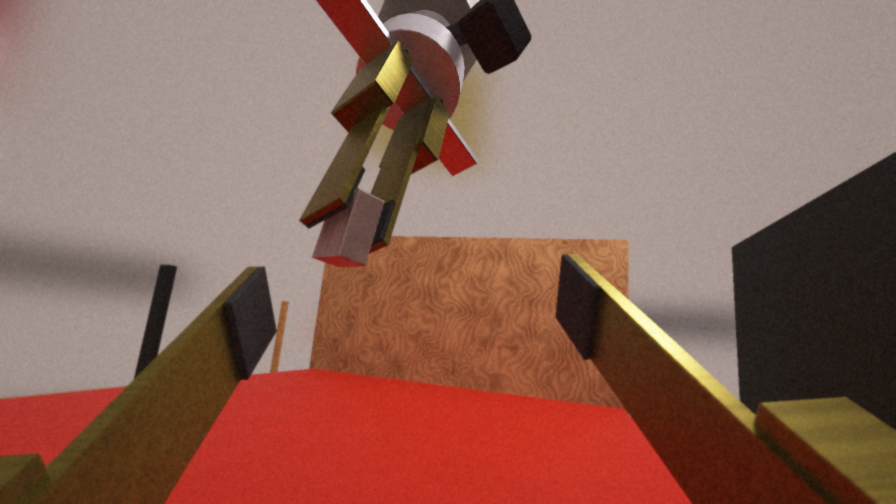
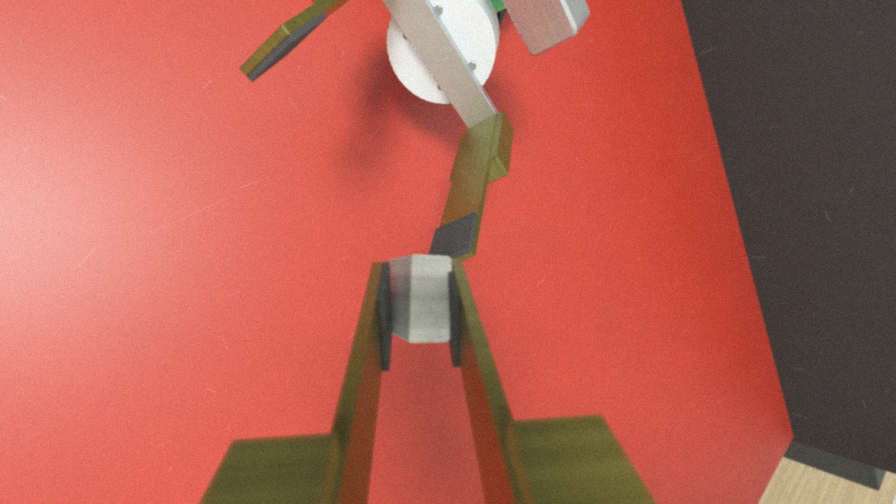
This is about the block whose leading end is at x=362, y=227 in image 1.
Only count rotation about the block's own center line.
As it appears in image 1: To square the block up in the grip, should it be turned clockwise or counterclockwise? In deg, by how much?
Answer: clockwise, 18°

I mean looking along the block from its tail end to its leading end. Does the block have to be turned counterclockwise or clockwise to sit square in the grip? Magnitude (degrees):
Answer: counterclockwise, 18°

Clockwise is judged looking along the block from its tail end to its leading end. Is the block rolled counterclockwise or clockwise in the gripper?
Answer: clockwise

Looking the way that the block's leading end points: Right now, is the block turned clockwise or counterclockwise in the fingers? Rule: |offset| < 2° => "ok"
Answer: clockwise
